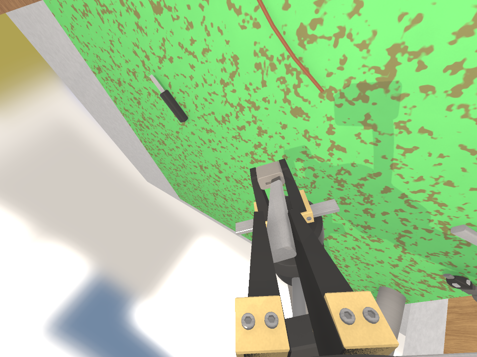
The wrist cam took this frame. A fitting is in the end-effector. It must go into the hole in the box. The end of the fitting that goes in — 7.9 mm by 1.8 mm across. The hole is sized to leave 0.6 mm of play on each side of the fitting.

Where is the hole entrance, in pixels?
(271, 182)
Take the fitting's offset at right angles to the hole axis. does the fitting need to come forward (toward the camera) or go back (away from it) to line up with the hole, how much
back, 4.5 mm
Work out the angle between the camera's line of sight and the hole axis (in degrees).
43.7
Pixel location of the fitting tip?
(275, 178)
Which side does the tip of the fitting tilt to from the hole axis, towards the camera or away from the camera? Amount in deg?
11.1 deg away
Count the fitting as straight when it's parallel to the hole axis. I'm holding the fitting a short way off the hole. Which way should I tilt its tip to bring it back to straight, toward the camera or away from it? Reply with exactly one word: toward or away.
toward
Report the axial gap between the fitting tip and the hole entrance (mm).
0.6
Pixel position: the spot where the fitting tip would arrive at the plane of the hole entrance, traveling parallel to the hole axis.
(275, 177)
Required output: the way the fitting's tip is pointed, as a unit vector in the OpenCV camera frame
[0.13, -0.53, 0.84]
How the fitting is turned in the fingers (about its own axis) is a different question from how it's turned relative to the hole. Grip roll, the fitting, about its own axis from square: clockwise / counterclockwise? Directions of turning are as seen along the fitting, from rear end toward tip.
counterclockwise
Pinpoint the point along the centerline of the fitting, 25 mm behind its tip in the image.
(276, 196)
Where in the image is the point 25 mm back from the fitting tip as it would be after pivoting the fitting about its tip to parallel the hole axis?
(281, 200)
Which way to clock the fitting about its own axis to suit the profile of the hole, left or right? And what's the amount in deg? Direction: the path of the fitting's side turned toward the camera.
Hard to tell from this view: somewhere between 10.0 deg left and 26.0 deg right. I'd look again from closer, or from another side.
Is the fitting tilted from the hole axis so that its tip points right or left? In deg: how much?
6.5 deg right
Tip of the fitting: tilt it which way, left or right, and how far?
6.5° to the left
